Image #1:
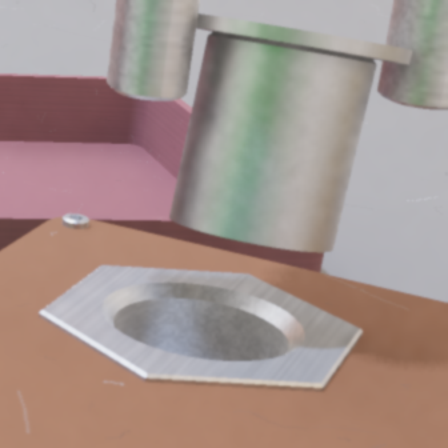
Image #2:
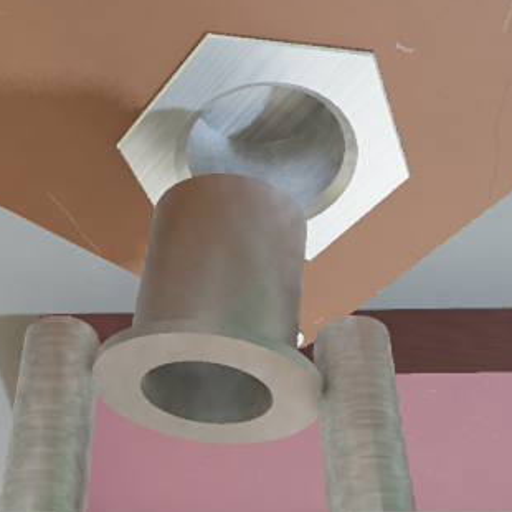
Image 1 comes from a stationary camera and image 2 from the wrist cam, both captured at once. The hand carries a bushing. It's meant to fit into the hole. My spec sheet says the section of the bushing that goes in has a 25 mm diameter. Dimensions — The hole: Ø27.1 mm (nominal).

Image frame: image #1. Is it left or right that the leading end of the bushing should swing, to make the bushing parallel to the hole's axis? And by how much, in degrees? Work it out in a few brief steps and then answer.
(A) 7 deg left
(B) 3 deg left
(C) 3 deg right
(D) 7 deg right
Leading end at [250, 233]
30 mm back along its center line: [294, 36]
If it were straight, that would be at [283, 38]
The difference has a component of 10.5 px right
At about 6.98 px/mm, that's 10.5 / 6.98 = 1.5 mm
Its rear end leans asin(1.5 / 30) = 3° that way, so its leading end points left
Final answer: C

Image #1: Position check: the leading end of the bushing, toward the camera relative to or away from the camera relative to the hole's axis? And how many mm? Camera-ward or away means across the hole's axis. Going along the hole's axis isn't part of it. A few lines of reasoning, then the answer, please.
Image #1: leading end at [250, 233], hole at [202, 319]
Image #2: leading end at [230, 226], hole at [265, 162]
Let g be the gap along the axis, d the offset away from image #1's camera, and s the offset to the right in image #1
s ≈ 4.9 mm
In image #1 it looks 14.2 mm out along the axis: 0.93 g + 0.36 d = 14.2
In image #2 it looks -6.4 mm across the axis (right is positive): -0.49 d - 0.87 s = -6.4
Solving: g = 13.6 mm, d = 4.4 mm
Final answer: Away, 4.4 mm

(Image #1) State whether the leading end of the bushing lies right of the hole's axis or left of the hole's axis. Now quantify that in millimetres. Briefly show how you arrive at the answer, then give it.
Leading end at [250, 233], hole at [202, 319]
Gap along the axis ≈ 13.6 mm
Pushed straight in, it lands at [235, 314]
Its miss has a component of 32.5 px right
Scale that way ≈ 6.57 px/mm
Offset = 32.5 / 6.57 = 4.9 mm
Final answer: Right, 4.9 mm

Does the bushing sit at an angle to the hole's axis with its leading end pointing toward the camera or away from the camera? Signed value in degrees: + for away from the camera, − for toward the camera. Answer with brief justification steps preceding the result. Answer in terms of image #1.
If it were straight, the bushing would be seen about 72° from end-on
It's seen about 84° from end-on
Its rear end leans 84 - 72 = 12° away from the camera, so its leading end points toward the camera
Final answer: -12

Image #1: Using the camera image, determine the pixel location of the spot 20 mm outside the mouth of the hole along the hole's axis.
[222, 196]

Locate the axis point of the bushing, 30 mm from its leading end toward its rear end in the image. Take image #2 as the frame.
[207, 389]

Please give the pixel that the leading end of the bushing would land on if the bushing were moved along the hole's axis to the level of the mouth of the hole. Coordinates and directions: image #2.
[228, 172]
